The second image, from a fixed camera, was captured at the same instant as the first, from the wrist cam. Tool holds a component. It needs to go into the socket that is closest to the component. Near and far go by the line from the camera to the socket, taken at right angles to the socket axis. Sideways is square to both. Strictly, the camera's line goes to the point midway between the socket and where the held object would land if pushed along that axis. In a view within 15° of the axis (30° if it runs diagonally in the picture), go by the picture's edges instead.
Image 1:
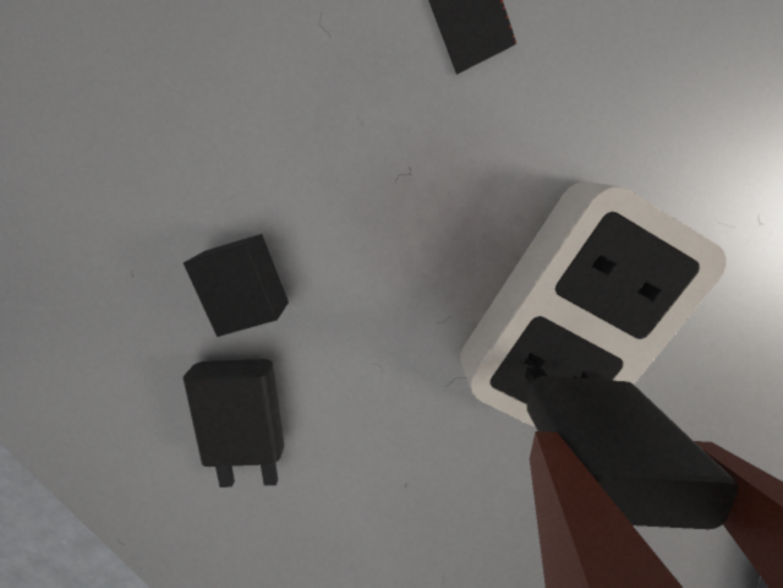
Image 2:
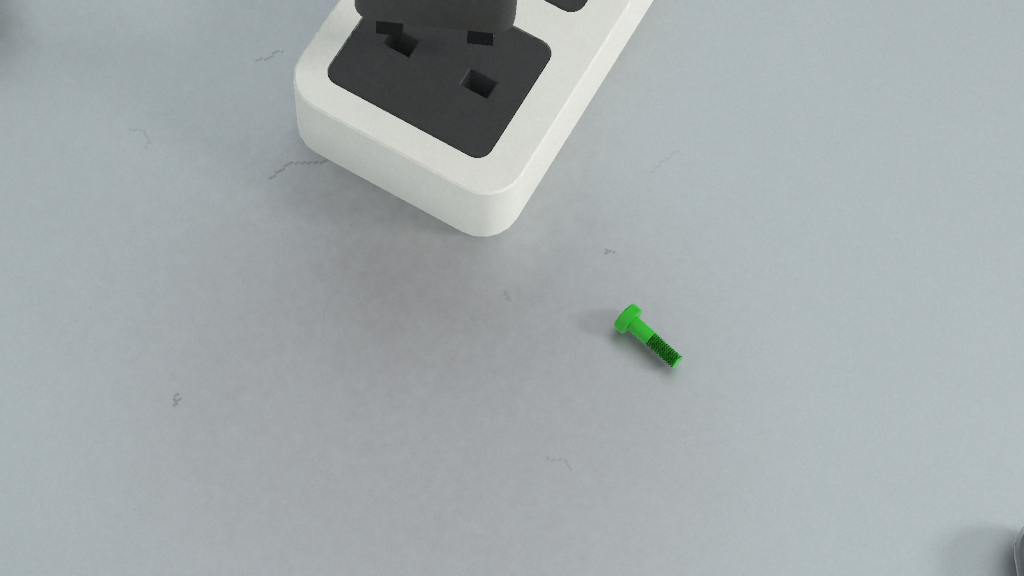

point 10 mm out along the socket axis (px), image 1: (565, 386)

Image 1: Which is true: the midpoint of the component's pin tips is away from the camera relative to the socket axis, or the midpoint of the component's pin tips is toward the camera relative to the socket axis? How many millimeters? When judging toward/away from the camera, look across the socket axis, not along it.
toward, 3.9 mm

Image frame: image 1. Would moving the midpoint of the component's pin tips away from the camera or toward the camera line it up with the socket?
away
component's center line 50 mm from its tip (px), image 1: (629, 461)
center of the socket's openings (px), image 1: (556, 373)
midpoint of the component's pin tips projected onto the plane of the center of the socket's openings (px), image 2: (434, 47)
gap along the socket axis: 7.3 mm
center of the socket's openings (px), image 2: (439, 62)
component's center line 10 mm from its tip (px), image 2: (435, 13)

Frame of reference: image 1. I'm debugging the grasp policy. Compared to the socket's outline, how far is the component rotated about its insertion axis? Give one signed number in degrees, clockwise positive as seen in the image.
-24.1°

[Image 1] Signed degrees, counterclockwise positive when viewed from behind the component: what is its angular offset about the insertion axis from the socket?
+24.1
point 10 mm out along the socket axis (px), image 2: (440, 42)
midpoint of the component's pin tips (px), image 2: (435, 33)
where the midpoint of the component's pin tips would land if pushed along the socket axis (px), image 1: (554, 365)
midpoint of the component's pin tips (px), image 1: (560, 373)
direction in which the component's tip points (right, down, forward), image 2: [-0.05, 0.38, 0.92]

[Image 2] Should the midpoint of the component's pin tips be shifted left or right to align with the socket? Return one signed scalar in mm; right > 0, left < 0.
1.4

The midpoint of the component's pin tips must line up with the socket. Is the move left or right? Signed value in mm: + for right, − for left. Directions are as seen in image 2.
1.4
